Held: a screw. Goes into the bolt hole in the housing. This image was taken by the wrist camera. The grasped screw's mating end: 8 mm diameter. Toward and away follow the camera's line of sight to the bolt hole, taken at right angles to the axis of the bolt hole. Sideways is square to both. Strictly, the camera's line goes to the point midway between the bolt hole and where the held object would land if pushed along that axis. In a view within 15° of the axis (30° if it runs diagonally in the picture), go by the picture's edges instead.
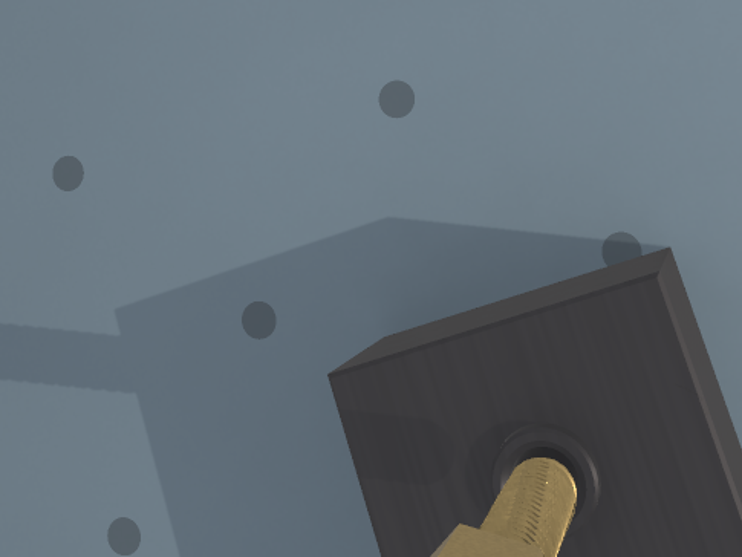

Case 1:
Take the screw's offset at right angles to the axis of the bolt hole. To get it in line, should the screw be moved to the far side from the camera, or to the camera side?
To the far side from the camera, 1.8 mm.
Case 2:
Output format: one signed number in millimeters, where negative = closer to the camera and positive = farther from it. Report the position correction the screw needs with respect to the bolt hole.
1.8
